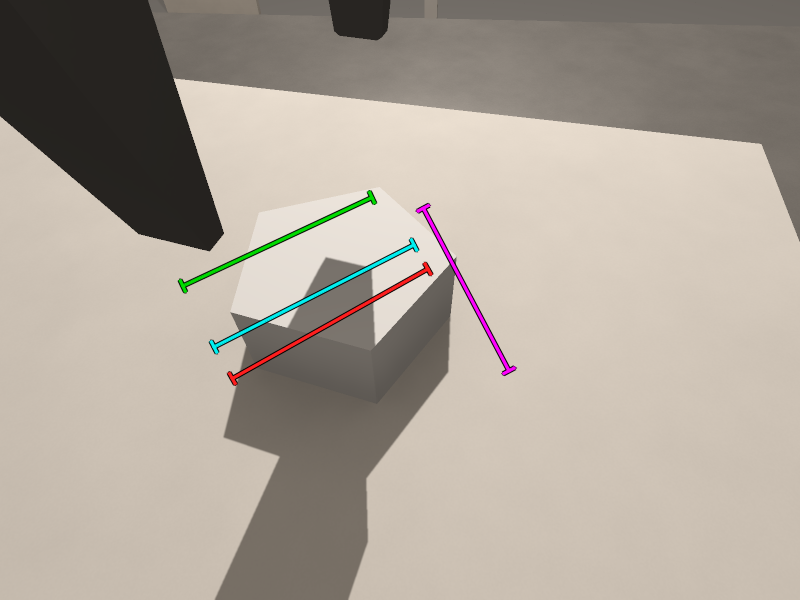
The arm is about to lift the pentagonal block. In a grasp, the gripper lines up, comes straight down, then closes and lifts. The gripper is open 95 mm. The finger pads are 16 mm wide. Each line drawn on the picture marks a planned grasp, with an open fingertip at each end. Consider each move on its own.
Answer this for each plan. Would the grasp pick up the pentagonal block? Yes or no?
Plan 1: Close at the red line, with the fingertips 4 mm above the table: Yes
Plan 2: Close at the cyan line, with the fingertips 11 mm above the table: Yes
